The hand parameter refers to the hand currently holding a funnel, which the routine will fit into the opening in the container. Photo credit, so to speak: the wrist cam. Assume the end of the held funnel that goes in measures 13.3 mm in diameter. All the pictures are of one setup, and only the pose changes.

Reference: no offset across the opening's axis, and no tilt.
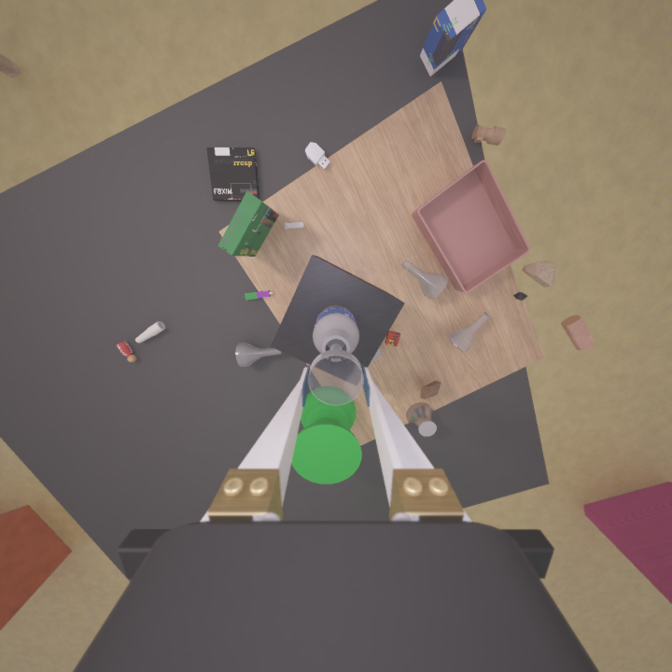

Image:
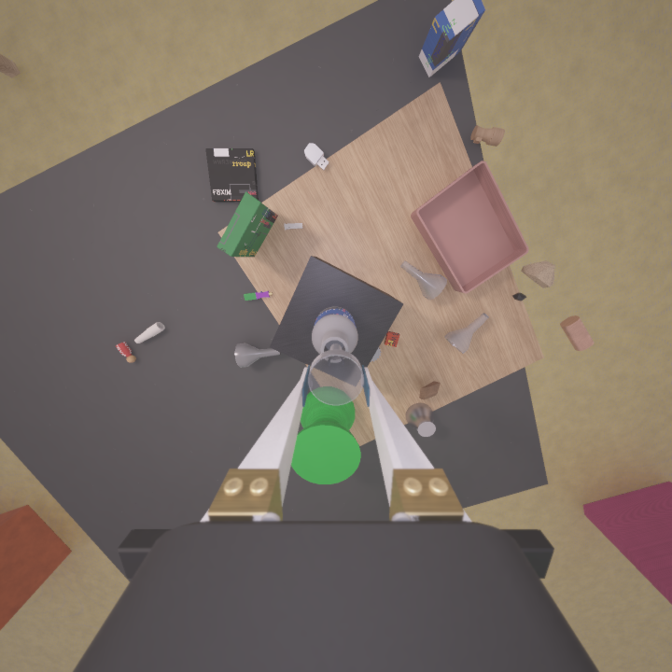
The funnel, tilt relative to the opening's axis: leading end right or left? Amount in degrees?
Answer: 0.0°
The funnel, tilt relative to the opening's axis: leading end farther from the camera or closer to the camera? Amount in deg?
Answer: 0.1° closer
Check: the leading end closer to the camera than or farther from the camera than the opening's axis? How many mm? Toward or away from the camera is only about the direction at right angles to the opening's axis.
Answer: 1 mm closer
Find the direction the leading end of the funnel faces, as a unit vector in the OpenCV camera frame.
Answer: [0.00, -0.29, 0.96]

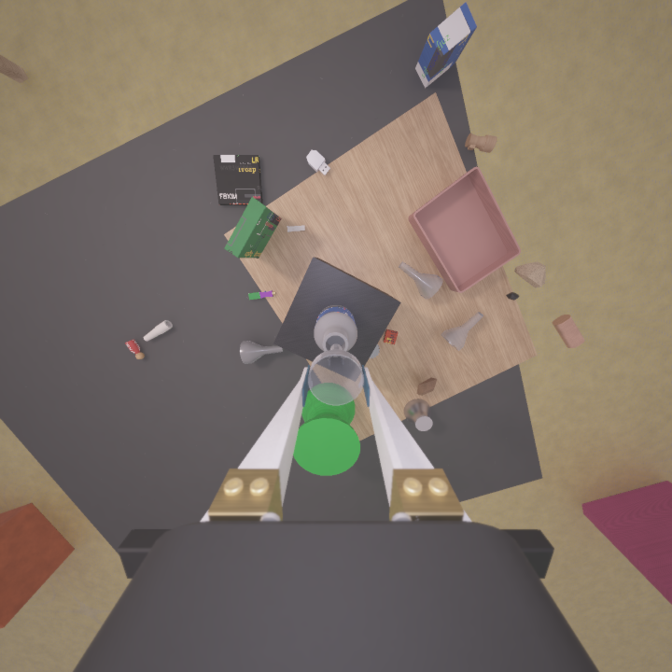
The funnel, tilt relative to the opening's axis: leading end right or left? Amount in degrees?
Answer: 0.1° right
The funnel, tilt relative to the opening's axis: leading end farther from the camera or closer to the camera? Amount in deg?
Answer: 0.2° farther
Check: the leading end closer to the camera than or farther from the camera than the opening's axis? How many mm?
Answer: 2 mm closer
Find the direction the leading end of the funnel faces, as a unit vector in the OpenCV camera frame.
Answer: [0.00, -0.28, 0.96]

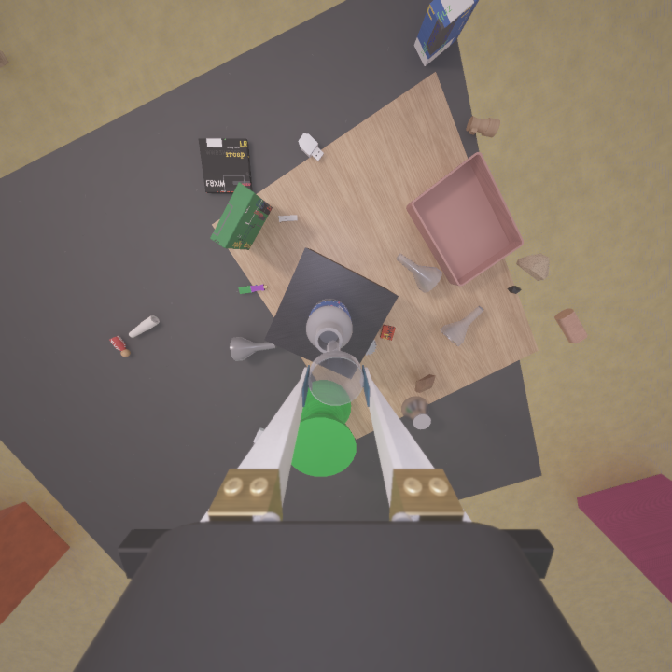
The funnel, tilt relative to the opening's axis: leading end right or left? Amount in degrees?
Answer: 2.1° left
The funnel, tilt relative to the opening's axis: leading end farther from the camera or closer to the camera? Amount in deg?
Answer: 2.9° closer
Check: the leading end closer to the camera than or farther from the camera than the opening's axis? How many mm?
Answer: 4 mm farther
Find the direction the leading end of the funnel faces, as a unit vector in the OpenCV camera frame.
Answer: [-0.04, -0.35, 0.94]

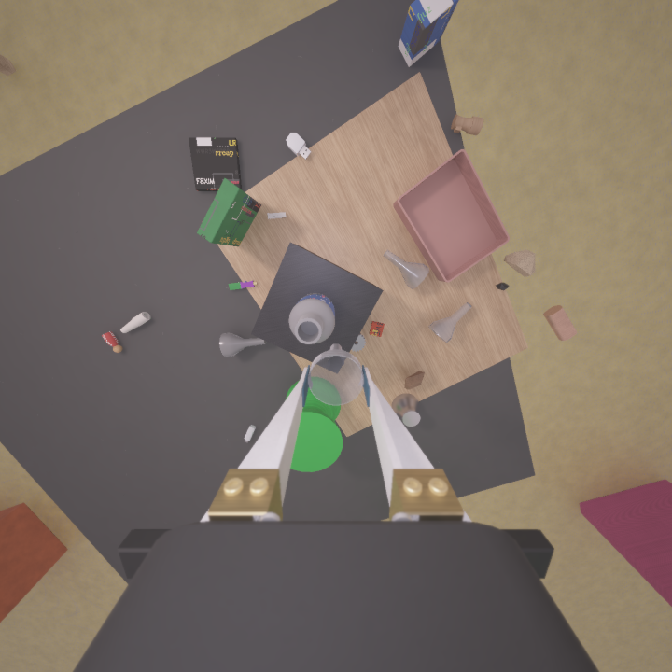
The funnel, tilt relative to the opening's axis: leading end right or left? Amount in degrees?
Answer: 0.0°
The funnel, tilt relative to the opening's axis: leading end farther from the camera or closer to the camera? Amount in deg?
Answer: 0.0°
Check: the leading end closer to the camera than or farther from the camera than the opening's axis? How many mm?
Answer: 10 mm farther
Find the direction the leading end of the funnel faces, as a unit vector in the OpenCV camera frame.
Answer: [0.00, -0.28, 0.96]

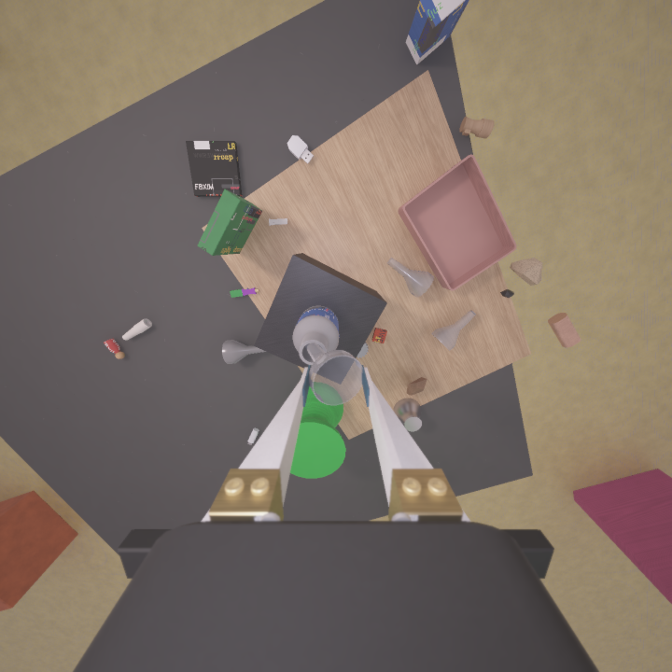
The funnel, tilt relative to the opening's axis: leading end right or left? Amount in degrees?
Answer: 20.6° left
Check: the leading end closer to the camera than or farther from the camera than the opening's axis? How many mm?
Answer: 6 mm closer
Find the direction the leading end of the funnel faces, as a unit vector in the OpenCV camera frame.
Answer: [-0.36, -0.31, 0.88]

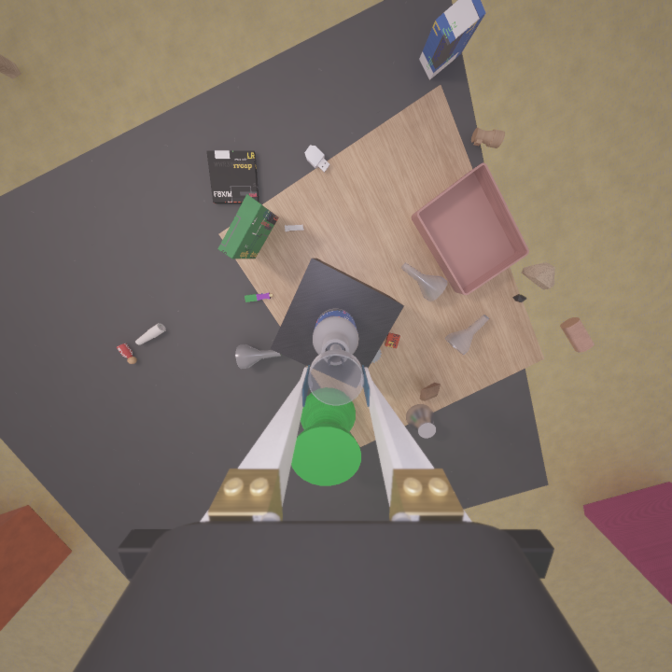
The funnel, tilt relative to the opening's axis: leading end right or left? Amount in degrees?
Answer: 0.1° left
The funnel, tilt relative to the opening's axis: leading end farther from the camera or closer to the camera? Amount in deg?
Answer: 0.4° farther
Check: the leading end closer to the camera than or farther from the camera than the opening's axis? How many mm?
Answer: 3 mm closer
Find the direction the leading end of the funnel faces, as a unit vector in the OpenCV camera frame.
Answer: [0.00, -0.28, 0.96]

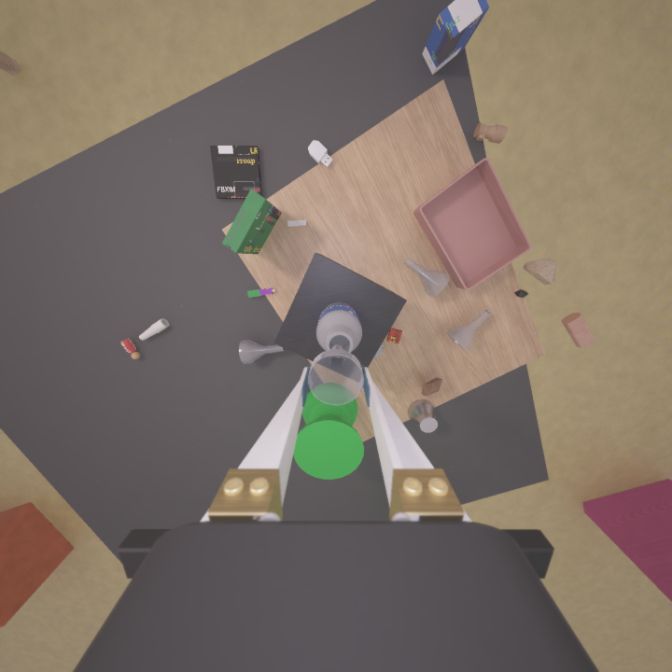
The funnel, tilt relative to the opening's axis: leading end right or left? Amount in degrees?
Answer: 1.2° right
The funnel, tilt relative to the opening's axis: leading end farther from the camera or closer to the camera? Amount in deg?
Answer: 1.7° farther
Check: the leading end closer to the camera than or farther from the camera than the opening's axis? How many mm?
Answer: 3 mm farther
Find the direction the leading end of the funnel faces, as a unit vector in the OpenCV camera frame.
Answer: [0.02, -0.26, 0.96]
